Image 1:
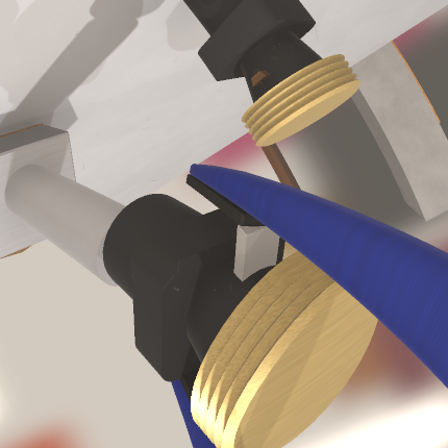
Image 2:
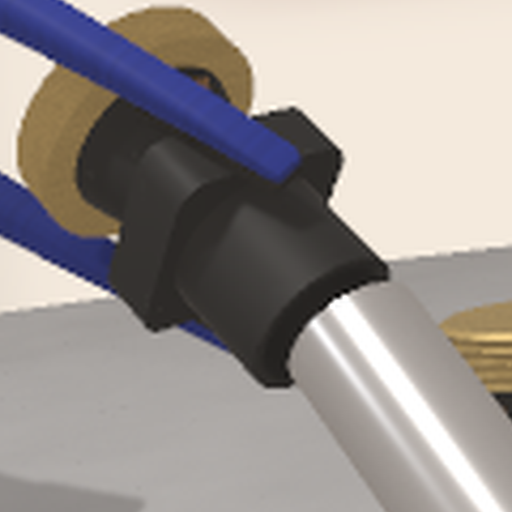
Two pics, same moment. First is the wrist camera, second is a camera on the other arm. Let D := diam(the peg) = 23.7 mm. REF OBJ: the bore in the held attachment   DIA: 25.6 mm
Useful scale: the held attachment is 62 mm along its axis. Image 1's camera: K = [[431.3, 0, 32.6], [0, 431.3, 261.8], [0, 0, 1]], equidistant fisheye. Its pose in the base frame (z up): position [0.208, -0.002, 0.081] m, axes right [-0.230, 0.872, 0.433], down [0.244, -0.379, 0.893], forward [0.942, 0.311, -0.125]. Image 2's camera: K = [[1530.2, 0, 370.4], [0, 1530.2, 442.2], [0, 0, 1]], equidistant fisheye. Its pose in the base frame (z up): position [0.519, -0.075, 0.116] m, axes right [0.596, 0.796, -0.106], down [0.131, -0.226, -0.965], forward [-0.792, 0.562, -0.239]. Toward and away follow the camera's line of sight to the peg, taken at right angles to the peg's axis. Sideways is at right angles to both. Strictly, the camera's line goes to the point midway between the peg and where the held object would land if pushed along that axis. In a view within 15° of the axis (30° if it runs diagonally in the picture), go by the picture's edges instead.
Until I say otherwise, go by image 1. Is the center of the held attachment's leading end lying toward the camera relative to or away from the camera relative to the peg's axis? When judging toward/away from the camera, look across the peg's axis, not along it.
Toward

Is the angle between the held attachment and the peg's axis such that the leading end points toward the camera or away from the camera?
Away

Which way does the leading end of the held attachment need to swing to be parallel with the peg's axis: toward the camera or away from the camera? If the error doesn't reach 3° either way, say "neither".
Toward

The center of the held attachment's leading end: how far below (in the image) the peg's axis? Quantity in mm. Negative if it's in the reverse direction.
-5

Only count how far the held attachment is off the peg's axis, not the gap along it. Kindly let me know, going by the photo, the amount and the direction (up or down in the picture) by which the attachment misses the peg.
Up, 5 mm

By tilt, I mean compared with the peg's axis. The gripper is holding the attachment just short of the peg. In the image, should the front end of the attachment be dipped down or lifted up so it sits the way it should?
down

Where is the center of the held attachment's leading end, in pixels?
(147, 242)

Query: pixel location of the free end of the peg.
(127, 251)

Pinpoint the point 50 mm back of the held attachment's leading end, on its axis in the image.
(274, 343)

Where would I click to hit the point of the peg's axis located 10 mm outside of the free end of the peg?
(149, 264)

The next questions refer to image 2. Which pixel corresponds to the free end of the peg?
(352, 335)

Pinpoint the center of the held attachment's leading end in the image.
(324, 325)

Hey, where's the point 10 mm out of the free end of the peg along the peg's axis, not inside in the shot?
(321, 292)

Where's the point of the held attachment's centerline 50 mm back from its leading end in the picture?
(156, 144)

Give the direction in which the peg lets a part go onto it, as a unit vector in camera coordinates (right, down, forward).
[0.52, 0.73, -0.44]

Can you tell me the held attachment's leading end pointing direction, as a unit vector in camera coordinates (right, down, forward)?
[0.62, 0.69, -0.37]

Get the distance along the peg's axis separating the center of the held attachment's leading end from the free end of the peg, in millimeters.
8 mm

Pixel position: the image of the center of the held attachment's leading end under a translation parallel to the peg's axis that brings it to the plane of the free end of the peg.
(348, 359)

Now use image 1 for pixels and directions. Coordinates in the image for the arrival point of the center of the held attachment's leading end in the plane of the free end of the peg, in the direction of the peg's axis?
(130, 232)

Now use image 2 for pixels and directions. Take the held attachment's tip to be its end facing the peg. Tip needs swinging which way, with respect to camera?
Toward the camera.

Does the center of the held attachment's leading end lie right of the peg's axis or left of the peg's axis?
Left
